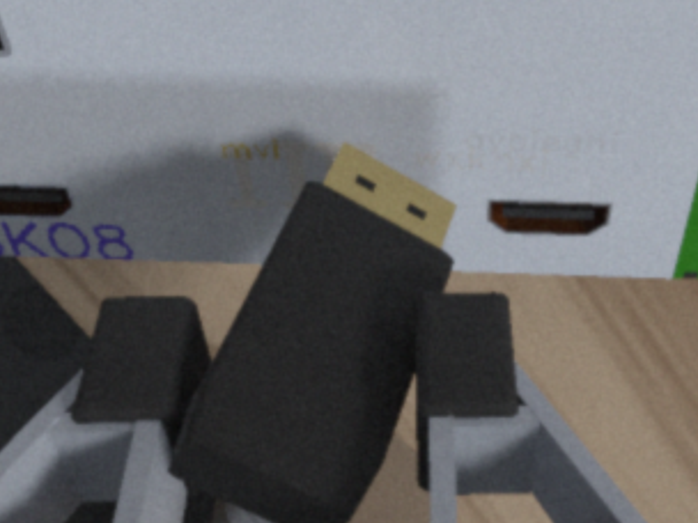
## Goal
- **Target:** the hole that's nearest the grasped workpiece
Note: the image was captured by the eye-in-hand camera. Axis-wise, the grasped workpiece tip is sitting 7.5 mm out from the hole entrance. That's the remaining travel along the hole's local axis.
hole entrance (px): (548, 218)
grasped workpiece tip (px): (394, 184)
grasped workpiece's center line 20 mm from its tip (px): (337, 315)
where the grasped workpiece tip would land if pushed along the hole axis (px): (399, 142)
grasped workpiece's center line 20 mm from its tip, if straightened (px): (378, 318)

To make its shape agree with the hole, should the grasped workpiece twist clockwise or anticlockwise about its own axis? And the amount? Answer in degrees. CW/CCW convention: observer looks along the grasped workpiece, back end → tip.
26° anticlockwise

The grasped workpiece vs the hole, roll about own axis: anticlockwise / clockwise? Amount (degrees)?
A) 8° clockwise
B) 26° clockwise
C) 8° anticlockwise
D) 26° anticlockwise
B

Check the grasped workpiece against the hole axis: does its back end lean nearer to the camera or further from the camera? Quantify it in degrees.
1° further

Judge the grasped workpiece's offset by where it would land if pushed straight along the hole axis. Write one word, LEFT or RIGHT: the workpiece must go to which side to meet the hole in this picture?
RIGHT

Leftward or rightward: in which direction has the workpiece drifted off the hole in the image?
Leftward

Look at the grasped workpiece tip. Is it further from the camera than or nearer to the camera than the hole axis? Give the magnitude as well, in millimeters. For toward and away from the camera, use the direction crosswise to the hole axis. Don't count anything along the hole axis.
10.8 mm nearer

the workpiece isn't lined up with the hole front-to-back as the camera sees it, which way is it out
forward, toward the camera
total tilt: 12°
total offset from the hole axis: 21.0 mm
